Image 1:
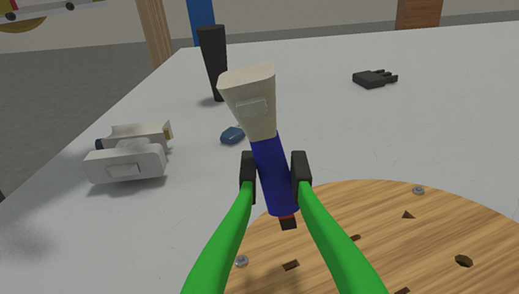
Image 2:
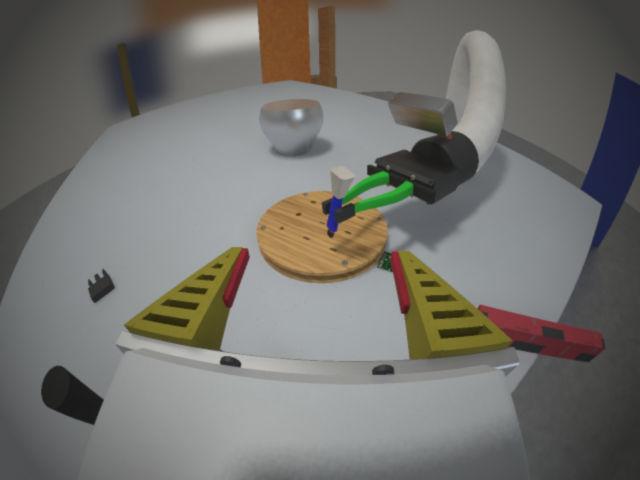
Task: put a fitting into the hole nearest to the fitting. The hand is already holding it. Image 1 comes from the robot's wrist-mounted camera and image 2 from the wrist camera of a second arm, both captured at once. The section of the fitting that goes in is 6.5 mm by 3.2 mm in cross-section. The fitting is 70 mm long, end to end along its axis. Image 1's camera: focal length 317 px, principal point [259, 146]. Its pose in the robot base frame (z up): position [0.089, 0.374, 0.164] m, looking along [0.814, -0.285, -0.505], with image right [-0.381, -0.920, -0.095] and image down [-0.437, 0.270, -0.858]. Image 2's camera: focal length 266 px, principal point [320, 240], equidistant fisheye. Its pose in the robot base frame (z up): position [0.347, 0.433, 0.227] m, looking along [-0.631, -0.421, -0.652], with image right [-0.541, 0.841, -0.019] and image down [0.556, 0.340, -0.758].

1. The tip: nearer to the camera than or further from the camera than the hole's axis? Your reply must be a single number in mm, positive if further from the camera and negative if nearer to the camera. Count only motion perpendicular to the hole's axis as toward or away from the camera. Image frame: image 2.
-2
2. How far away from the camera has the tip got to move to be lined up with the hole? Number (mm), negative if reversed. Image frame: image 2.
2
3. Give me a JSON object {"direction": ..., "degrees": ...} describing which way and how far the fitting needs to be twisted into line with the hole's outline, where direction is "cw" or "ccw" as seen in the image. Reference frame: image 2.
{"direction": "ccw", "degrees": 22.4}
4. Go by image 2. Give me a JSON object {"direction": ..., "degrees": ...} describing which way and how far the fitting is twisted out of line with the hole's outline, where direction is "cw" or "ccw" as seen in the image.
{"direction": "cw", "degrees": 22.4}
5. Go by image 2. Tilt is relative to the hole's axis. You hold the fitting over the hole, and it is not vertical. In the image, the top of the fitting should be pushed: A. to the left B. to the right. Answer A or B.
A
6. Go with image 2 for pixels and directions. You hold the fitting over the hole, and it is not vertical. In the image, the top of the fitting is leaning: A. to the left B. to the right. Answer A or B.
B
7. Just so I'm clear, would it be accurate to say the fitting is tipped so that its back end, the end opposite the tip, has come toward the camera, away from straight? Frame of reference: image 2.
Yes
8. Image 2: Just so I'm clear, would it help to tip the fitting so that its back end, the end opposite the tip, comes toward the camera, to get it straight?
No
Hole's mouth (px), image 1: [291, 264]
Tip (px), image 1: [289, 227]
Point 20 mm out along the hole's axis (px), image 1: [288, 232]
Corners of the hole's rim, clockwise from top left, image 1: [281, 264], [296, 258], [300, 265], [285, 271]
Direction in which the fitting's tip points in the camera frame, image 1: [0.24, 0.80, 0.55]
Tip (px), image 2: [330, 235]
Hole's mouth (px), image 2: [333, 249]
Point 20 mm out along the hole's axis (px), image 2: [333, 234]
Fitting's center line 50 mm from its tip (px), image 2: [338, 193]
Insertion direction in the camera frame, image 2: [0.02, 0.76, 0.65]
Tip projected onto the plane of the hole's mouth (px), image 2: [329, 250]
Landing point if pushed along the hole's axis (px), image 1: [291, 257]
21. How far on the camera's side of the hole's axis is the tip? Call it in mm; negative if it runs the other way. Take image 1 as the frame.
-4
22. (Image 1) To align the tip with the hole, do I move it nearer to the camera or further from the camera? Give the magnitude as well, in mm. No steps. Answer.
Nearer, 4 mm
